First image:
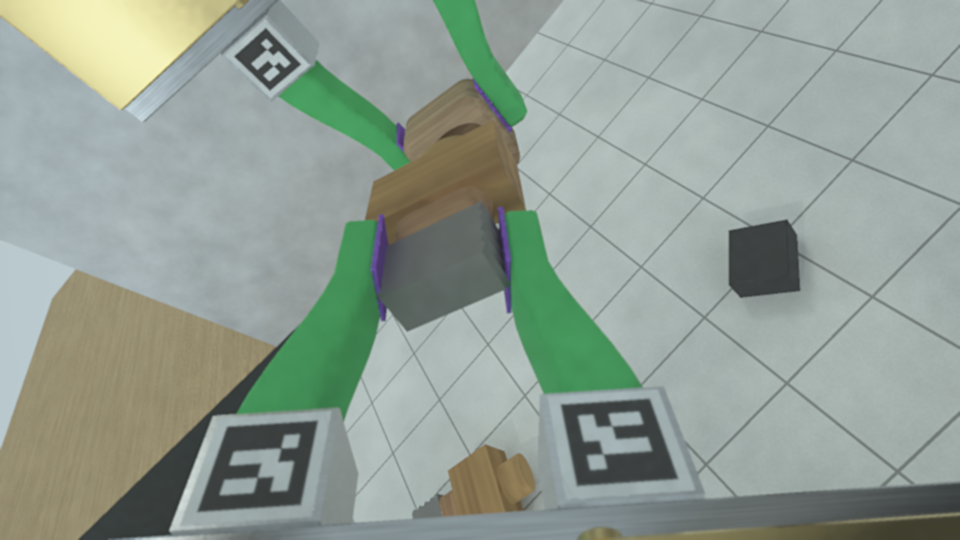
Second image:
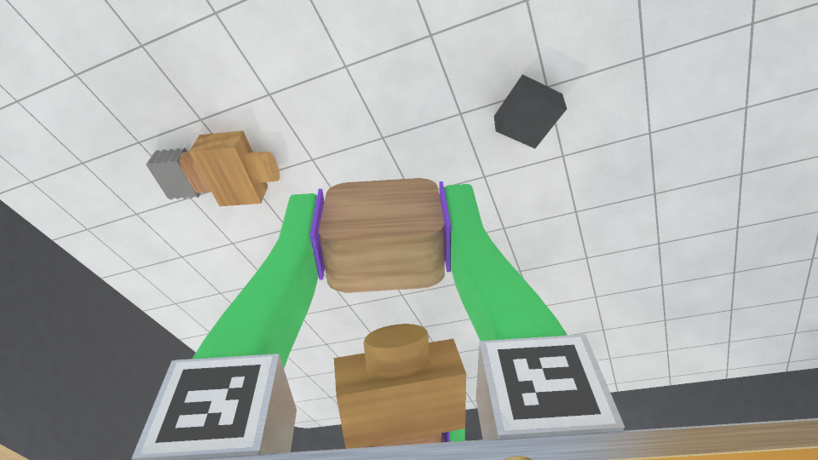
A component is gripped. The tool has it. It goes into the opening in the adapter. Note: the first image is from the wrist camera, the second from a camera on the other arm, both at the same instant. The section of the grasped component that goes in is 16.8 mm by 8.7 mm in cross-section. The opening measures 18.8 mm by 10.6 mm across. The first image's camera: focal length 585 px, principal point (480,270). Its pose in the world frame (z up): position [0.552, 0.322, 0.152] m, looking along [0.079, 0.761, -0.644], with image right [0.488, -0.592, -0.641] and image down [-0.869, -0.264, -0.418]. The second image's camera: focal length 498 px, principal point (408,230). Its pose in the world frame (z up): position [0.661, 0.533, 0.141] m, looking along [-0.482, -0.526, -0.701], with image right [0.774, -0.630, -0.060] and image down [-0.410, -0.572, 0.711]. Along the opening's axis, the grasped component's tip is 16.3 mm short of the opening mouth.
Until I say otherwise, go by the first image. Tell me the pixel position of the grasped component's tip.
(445,154)

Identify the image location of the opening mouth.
(457,145)

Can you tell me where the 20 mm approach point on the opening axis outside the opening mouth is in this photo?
(459,179)

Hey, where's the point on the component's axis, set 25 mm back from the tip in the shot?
(444,201)

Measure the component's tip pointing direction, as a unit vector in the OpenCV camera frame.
[-0.04, -0.60, 0.80]

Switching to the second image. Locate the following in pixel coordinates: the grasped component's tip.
(395,335)

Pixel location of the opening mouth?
(389,269)

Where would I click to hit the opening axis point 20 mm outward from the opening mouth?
(394,328)

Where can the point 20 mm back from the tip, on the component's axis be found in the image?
(400,389)

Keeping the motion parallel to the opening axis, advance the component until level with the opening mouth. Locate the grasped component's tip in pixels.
(391,285)

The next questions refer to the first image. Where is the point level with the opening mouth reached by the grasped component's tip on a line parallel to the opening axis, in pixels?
(444,128)

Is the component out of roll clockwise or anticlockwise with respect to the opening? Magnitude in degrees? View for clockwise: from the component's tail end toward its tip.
8 degrees clockwise

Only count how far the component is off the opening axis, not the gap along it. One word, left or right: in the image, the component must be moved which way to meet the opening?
right

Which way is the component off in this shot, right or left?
It's off to the left.

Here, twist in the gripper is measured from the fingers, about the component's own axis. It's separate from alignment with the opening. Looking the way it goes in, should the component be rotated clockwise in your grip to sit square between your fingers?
Yes

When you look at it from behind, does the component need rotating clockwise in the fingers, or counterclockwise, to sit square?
clockwise

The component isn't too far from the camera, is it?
No, it isn't.

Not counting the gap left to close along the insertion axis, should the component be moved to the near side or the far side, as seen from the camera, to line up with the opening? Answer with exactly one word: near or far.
far

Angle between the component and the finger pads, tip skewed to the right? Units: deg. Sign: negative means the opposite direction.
1

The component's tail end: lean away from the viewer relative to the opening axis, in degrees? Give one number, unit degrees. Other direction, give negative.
-1
